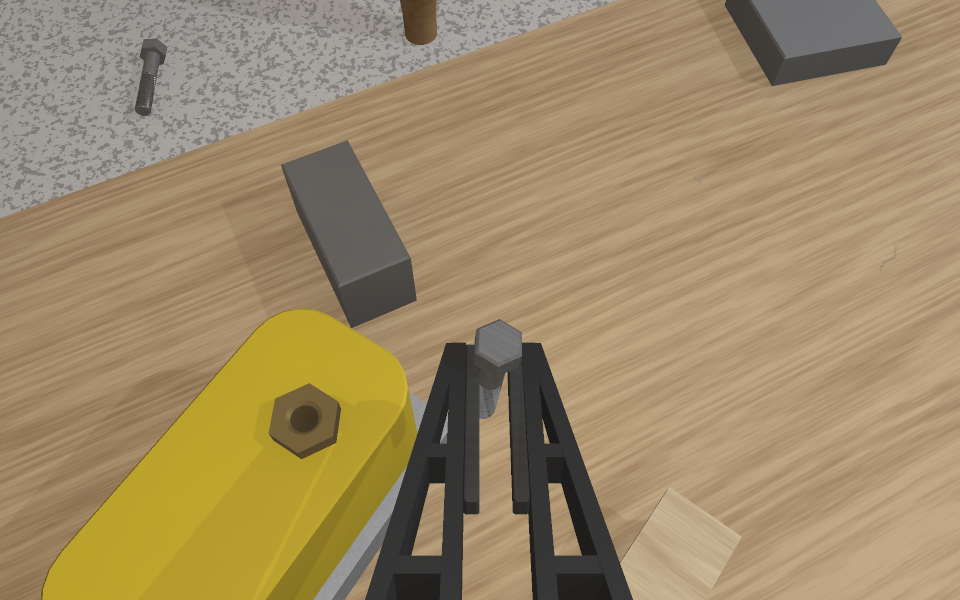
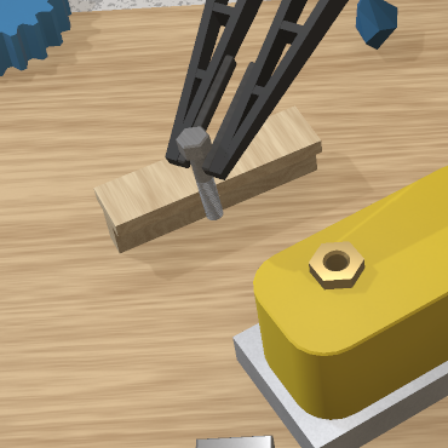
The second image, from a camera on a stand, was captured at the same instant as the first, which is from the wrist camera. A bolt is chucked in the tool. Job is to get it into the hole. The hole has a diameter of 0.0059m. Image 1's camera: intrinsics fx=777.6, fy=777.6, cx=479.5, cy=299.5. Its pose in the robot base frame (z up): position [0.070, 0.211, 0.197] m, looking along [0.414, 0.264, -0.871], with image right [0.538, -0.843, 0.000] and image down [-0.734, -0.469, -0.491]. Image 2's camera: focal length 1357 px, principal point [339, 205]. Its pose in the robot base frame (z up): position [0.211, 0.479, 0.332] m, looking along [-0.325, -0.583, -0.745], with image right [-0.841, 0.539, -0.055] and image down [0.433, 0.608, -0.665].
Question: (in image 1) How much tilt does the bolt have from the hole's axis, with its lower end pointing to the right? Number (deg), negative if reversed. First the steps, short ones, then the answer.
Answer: Lower end at [483, 407]
30 mm back along its center line: [499, 341]
If it were straight, that would be at [483, 341]
The difference has a component of 14.6 px to the right
At about 5.9 px/mm, that's 14.6 / 5.9 = 2.5 mm
Its back end leans asin(2.5 / 30) = 5° that way, so its lower end points to the left
=> -5
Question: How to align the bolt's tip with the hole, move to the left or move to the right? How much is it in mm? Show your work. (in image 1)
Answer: Lower end at [483, 407], hole at [303, 417]
Gap along the axis ≈ 3.9 mm
Pushed straight in, it lands at [483, 414]
Its miss has a component of 173.9 px to the right
Scale that way ≈ 4.92 px/mm
Offset = 173.9 / 4.92 = 35.3 mm
=> Left, 35.3 mm
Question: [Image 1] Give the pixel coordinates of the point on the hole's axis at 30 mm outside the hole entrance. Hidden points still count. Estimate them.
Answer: [269, 354]
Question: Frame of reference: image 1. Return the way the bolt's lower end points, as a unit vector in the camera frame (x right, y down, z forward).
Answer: [-0.09, 0.49, 0.87]
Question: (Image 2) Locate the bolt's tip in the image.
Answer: [214, 214]
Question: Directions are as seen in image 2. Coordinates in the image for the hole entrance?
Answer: [336, 260]
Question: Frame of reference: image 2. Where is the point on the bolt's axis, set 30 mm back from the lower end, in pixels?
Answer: [192, 136]
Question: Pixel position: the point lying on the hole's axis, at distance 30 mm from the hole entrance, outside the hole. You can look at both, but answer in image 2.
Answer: [329, 186]
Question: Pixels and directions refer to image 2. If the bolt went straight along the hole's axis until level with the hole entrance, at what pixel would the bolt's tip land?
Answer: [216, 223]
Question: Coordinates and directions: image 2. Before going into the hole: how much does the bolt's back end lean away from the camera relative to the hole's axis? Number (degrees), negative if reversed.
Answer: 3
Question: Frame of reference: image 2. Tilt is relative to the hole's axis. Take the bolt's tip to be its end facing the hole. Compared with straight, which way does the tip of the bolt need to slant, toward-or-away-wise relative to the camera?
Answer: Away from the camera
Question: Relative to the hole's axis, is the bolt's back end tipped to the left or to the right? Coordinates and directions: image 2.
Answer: Left
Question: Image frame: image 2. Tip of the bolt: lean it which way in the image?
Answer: Left
